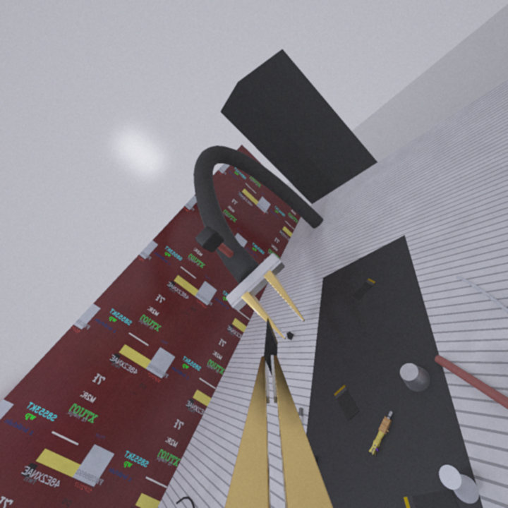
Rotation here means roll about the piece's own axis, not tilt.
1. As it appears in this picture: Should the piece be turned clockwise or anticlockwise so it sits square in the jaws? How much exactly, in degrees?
clockwise, 16.9°
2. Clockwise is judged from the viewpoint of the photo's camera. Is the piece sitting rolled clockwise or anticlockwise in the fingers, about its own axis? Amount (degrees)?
anticlockwise, 16.9°
